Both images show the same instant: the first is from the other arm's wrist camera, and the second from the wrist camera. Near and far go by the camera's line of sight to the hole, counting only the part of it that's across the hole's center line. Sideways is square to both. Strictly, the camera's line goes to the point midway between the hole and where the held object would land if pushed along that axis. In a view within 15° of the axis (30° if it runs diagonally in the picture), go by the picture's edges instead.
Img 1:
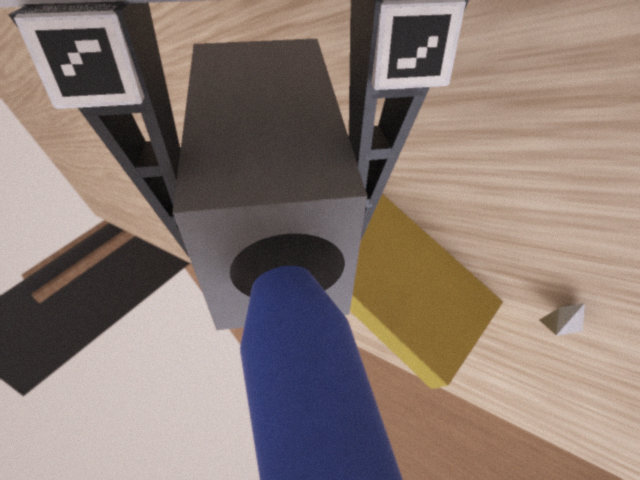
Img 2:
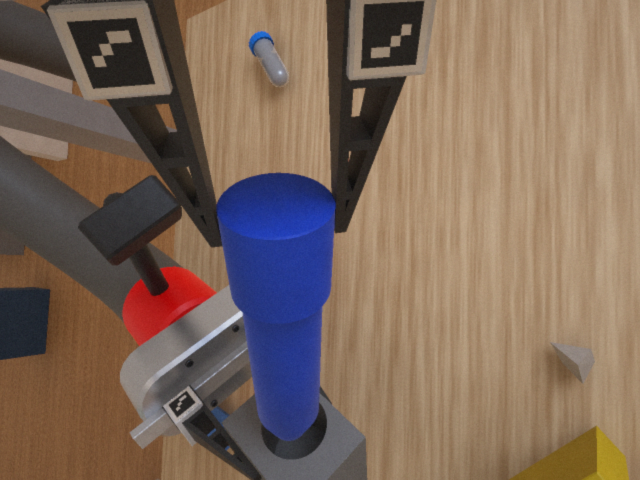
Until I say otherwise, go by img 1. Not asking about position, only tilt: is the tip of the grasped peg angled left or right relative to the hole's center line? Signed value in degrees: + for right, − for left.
-6.8
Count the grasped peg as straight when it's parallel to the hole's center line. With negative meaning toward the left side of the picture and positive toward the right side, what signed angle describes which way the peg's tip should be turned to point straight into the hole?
+6.8°
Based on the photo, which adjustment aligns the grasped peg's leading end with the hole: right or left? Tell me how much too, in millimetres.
Right, 2 mm
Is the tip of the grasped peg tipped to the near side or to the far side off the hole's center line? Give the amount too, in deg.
Near side, 2.1°
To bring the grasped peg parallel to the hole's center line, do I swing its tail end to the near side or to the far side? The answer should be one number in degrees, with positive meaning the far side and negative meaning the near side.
-2.1
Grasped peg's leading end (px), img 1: (282, 284)
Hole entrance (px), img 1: (288, 271)
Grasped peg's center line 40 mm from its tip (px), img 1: (318, 428)
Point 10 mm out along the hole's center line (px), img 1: (291, 300)
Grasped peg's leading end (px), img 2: (289, 423)
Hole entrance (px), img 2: (294, 424)
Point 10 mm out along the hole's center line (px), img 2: (291, 415)
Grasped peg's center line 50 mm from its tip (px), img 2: (286, 365)
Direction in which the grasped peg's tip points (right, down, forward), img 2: [-0.02, 0.78, 0.63]
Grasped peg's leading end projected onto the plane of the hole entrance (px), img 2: (290, 426)
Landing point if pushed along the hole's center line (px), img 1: (281, 271)
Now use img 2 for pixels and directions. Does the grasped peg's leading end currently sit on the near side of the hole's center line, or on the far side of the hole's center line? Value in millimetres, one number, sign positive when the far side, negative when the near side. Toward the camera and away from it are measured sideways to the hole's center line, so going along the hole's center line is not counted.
-1
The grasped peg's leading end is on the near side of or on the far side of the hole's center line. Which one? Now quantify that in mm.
Near side, 1 mm
